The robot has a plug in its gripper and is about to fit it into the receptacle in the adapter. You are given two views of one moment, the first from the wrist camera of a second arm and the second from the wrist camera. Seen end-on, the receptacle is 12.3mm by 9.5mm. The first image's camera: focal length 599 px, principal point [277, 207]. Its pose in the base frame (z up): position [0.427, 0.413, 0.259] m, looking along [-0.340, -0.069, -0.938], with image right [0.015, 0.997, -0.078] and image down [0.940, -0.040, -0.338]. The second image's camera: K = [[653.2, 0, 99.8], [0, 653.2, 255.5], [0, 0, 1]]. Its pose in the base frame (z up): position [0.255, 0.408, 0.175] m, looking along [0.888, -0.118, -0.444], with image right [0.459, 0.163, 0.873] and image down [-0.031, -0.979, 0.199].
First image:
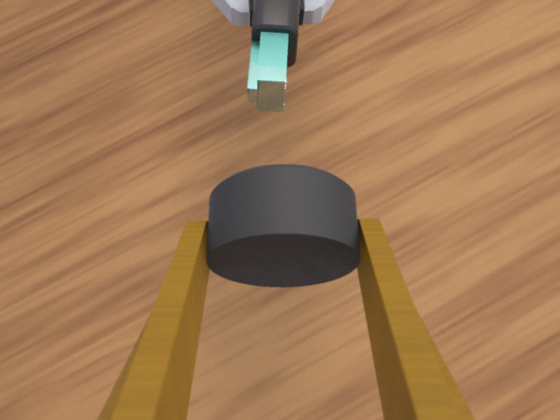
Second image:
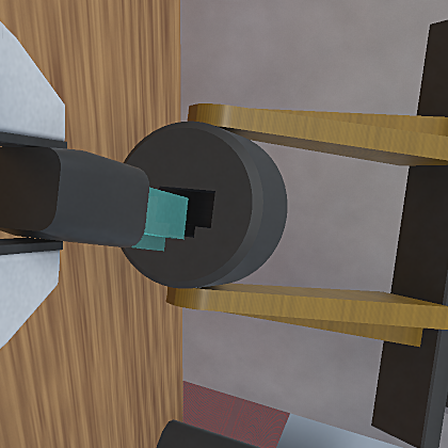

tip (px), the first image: [270, 97]
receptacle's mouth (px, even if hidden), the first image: [281, 194]
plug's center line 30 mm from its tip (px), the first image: [277, 4]
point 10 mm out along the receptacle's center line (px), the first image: [280, 156]
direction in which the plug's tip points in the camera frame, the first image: [-0.05, 0.89, -0.46]
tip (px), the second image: [155, 216]
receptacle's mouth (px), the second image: [184, 206]
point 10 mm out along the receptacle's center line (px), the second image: [160, 203]
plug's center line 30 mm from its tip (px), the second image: [38, 192]
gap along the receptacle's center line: 23 mm
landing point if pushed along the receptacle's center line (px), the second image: [211, 221]
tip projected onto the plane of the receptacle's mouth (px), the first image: [270, 181]
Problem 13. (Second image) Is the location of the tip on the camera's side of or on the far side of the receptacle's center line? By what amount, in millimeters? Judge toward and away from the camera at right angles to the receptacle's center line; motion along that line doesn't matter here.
camera's side, 6 mm
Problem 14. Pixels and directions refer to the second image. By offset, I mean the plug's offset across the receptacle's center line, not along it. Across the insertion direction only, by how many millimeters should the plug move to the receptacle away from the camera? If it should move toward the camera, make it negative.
+6 mm
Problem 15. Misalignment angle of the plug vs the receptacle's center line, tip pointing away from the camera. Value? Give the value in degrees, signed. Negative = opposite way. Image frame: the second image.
-1.4
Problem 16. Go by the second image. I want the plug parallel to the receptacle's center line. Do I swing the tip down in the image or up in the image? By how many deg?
up, 3.4°
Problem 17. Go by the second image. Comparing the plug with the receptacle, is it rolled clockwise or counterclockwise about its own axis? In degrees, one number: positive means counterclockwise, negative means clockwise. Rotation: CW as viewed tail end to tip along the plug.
2.3
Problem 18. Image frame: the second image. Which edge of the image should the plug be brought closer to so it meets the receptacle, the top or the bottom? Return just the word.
top
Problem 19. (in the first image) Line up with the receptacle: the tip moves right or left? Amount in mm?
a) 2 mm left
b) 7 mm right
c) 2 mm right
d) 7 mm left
c
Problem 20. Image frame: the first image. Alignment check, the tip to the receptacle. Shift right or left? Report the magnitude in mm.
right, 2 mm
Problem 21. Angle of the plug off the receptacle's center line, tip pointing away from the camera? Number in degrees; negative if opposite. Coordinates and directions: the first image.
-1.4
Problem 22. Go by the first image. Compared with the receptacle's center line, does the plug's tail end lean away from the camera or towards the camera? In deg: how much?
away, 1.4°
